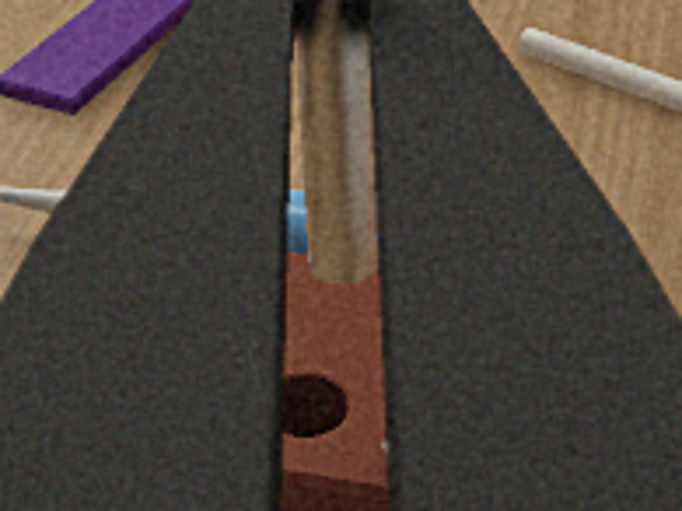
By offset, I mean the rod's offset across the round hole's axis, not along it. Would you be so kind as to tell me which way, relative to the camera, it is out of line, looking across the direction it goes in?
Toward the camera
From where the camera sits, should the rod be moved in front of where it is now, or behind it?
behind
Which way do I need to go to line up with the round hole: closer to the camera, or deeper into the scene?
Deeper into the scene.
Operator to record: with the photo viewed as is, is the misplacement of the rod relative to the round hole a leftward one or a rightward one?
Rightward
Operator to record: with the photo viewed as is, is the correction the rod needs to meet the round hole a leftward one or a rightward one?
Leftward
